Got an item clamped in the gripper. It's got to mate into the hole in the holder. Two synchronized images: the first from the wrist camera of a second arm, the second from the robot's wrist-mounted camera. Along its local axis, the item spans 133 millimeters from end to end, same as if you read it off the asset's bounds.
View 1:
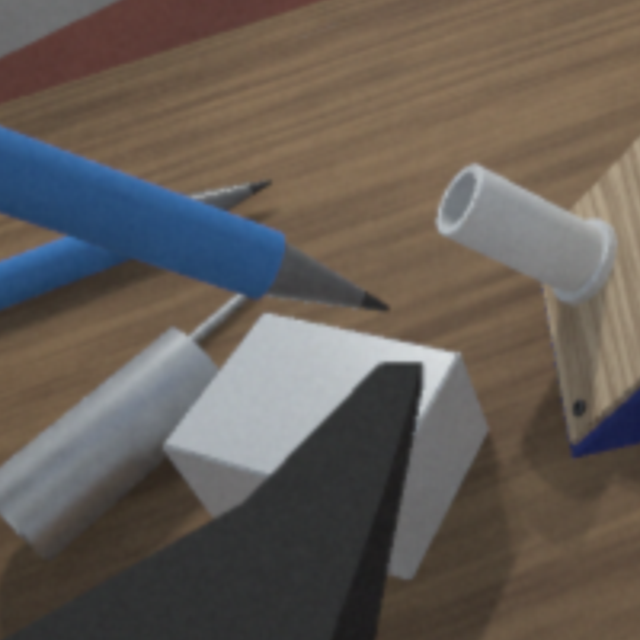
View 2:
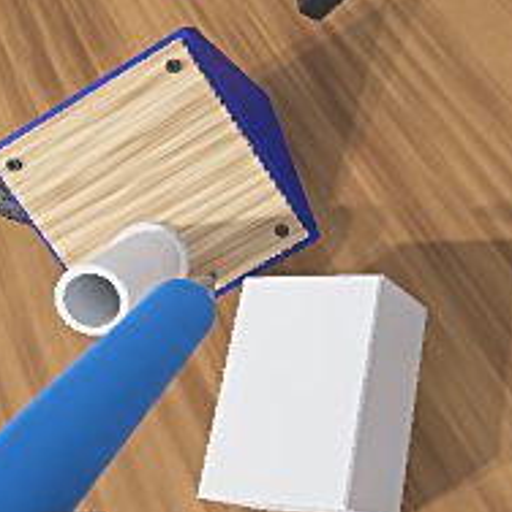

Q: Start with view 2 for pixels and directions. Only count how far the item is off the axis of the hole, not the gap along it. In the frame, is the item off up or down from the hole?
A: up
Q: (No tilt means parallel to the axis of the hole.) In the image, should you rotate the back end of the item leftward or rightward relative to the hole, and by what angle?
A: Leftward, 3°
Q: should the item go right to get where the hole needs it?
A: no
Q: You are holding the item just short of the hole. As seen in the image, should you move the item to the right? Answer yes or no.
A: No
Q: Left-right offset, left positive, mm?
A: -34.6 mm
